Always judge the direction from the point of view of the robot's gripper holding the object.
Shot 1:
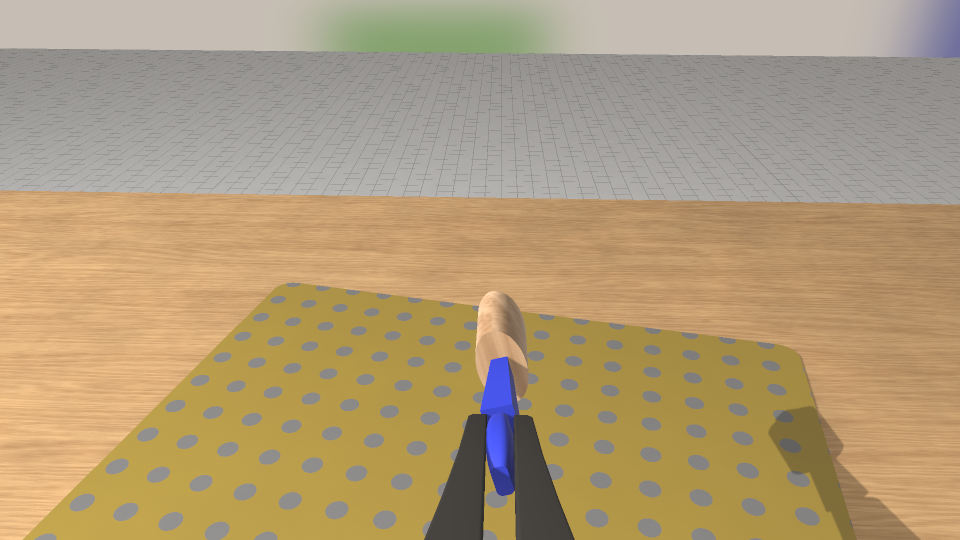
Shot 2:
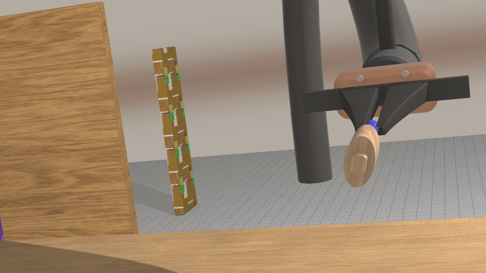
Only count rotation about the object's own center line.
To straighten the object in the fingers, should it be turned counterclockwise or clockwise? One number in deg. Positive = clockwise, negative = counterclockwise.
16
